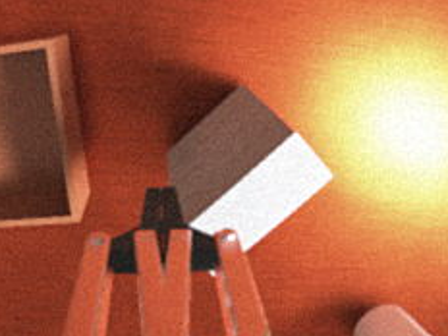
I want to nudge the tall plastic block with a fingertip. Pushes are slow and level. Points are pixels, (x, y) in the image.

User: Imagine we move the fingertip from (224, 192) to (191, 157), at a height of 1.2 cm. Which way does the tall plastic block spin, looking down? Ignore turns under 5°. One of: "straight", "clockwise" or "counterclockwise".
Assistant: clockwise
